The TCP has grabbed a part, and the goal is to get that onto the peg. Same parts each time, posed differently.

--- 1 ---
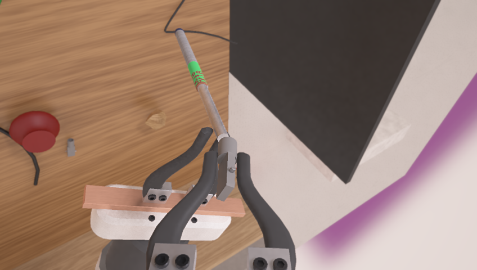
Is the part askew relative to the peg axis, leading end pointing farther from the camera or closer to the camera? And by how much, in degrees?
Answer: 7° farther

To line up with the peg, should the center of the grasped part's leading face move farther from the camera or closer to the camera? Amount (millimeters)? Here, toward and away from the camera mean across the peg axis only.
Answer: 0 mm

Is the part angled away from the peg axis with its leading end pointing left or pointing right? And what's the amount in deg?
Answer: 17° right
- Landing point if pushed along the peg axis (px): (225, 136)

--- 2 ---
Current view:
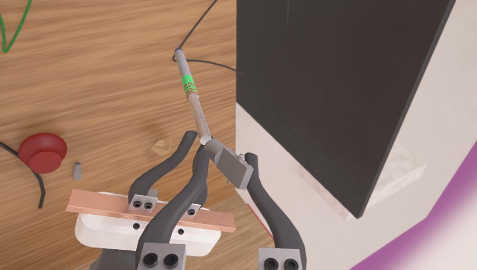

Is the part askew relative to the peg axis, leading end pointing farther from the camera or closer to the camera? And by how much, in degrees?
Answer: 3° farther

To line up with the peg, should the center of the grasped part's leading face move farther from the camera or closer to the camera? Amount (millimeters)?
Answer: 1 mm closer

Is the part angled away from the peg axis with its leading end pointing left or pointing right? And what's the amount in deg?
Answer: 17° left
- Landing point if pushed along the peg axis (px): (209, 140)

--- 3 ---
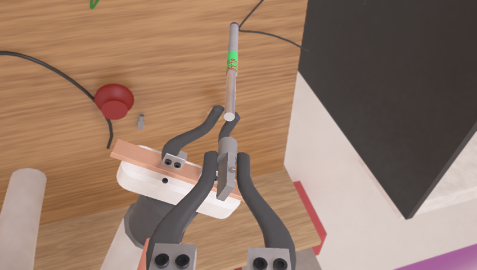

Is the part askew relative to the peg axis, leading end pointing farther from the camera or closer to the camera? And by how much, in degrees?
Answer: 0°

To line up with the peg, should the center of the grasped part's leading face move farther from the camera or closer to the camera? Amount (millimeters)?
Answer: 0 mm

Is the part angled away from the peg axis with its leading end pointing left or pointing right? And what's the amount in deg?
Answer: 0°
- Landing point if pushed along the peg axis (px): (229, 116)

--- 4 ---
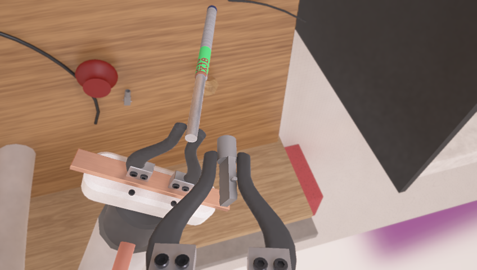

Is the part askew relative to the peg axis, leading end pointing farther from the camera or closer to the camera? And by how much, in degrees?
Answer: 10° closer

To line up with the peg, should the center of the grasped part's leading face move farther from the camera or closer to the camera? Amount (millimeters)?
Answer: 3 mm farther

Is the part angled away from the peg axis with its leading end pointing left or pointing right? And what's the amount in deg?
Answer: 5° left
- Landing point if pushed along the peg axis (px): (226, 138)

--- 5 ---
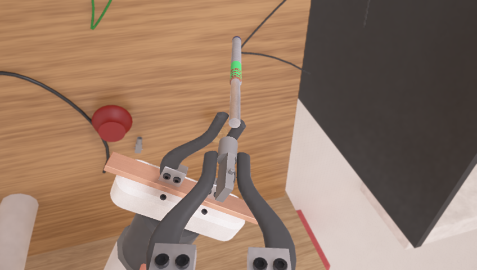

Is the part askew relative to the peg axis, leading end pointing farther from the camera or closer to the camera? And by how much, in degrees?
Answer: 8° closer

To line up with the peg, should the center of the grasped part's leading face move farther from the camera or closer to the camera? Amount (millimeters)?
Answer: 7 mm closer

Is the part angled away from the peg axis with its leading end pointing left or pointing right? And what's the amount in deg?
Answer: 1° right
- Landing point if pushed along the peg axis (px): (228, 133)

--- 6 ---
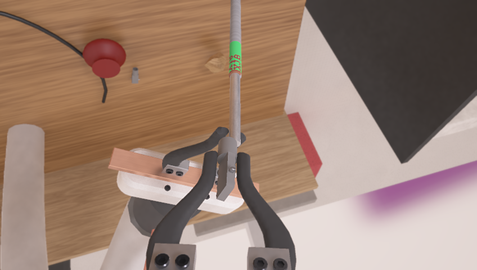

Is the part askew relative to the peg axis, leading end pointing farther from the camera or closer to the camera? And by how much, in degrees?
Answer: 14° farther

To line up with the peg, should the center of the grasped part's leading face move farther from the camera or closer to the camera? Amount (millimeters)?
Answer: 3 mm farther

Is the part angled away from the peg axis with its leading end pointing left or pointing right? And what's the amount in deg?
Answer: 1° right
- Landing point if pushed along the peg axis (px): (227, 141)

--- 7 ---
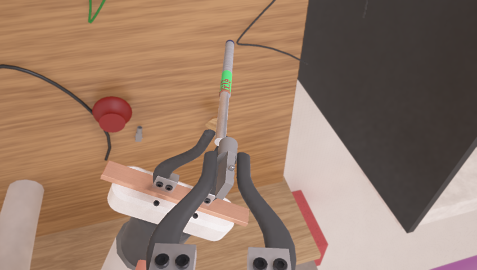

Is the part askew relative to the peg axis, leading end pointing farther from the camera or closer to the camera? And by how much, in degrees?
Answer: 2° farther

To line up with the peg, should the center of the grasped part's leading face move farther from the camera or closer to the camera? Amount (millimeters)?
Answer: 10 mm farther

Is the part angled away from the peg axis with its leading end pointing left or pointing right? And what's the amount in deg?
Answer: 1° right
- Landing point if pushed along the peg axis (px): (229, 130)

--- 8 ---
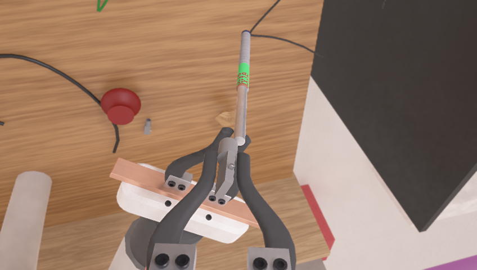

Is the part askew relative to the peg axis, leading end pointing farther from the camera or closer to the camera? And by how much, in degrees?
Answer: 6° farther

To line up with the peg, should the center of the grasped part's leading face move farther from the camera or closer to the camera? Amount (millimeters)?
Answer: 2 mm closer
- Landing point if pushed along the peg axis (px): (228, 142)
